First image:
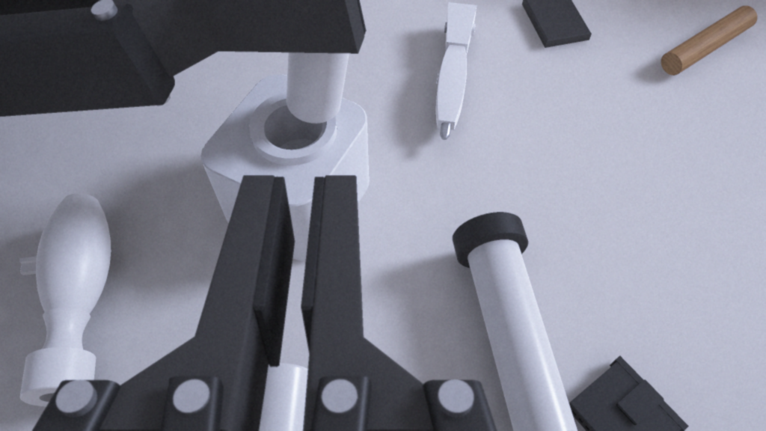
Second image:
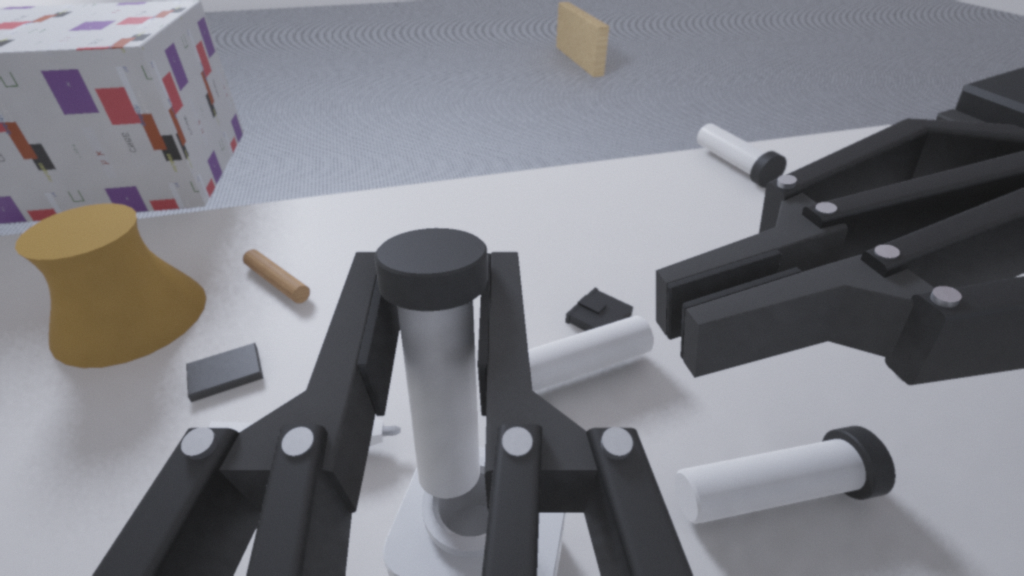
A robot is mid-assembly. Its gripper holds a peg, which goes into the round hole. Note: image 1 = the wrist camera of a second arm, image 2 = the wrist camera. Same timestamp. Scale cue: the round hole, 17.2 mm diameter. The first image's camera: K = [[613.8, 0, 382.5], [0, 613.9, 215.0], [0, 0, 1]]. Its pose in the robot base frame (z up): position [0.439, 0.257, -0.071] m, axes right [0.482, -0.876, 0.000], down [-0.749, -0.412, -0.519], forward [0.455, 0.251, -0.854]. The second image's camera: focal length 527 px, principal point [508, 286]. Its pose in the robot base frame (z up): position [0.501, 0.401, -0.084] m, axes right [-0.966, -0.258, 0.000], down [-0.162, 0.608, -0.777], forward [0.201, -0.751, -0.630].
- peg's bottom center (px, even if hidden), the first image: [313, 103]
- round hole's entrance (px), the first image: [292, 123]
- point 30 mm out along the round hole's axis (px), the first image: [277, 45]
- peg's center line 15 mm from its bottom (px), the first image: [317, 67]
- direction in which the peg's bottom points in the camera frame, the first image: [-0.17, 0.48, 0.86]
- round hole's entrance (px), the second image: [471, 500]
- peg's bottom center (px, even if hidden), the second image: [449, 474]
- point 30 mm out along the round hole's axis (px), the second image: [465, 428]
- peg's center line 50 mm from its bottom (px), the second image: [436, 308]
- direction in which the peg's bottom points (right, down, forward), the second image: [0.00, 0.87, 0.49]
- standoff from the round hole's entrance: 3.6 mm
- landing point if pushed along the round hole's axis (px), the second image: [450, 482]
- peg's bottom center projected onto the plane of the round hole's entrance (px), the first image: [314, 111]
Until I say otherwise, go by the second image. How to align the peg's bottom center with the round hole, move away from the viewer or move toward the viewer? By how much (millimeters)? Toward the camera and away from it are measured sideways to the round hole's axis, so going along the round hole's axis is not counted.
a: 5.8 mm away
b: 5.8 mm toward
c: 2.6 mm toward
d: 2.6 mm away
b
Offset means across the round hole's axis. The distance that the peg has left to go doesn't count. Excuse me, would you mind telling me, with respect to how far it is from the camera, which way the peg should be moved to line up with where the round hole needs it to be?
Nearer the camera
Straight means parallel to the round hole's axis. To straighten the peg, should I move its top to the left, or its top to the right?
Top to the left
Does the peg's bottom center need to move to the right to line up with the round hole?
yes
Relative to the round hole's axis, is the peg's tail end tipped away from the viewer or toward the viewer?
away
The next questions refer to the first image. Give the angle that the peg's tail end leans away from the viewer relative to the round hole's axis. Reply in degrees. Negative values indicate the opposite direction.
-4
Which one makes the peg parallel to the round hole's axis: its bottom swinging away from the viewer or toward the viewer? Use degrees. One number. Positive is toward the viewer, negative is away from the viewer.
4
